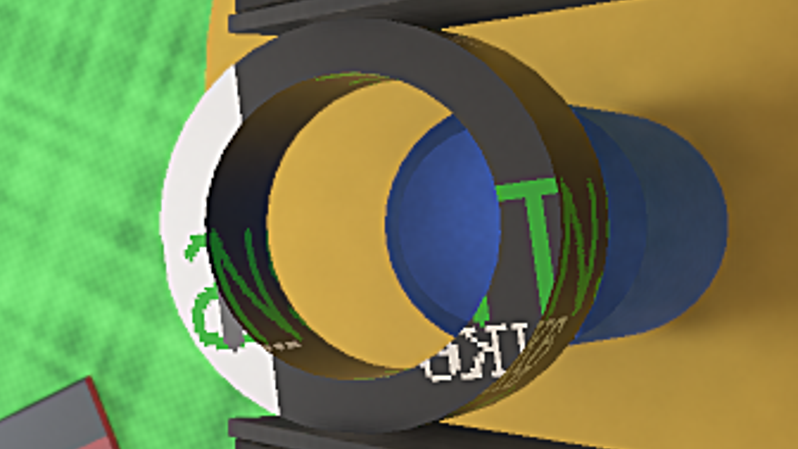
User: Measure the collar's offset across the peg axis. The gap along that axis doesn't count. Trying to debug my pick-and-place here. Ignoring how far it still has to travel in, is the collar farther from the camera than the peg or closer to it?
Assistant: Farther
